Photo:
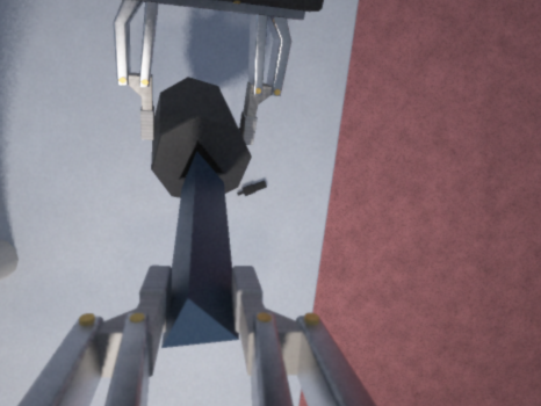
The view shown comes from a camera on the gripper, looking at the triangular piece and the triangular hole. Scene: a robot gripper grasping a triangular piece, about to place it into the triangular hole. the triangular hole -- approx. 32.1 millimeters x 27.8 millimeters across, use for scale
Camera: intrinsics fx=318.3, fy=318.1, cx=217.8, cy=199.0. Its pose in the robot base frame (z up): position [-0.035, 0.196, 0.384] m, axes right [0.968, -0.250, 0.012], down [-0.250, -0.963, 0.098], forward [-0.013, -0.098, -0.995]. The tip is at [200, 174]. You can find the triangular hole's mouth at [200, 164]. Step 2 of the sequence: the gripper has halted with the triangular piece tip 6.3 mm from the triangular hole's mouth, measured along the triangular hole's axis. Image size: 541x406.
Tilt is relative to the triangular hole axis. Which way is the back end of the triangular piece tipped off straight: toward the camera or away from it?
The back end is tipped toward the camera.

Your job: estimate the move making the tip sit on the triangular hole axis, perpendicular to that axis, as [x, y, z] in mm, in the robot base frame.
[1.3, 3.1, 2.0]

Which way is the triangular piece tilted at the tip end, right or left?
Right

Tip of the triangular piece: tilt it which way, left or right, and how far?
6° to the left

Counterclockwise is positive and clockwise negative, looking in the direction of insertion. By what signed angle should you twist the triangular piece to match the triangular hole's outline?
-3°

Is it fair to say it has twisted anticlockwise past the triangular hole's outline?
Yes

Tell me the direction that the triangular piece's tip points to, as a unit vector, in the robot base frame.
[0.09, 0.44, -0.89]

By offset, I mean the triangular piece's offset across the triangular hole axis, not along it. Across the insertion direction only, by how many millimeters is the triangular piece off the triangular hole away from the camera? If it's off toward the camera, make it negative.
+3.8 mm

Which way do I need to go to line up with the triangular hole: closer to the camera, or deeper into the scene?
Closer to the camera.

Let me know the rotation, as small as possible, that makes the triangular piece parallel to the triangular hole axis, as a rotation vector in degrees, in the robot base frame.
[6, 4, 3]

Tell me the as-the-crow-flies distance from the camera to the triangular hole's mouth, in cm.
23.1 cm

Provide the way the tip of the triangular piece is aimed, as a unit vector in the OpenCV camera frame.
[-0.03, -0.54, 0.84]

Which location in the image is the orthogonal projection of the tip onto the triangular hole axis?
[201, 169]

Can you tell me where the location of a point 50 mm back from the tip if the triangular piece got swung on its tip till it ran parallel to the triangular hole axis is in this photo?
[209, 219]

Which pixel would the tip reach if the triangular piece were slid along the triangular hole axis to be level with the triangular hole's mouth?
[200, 169]
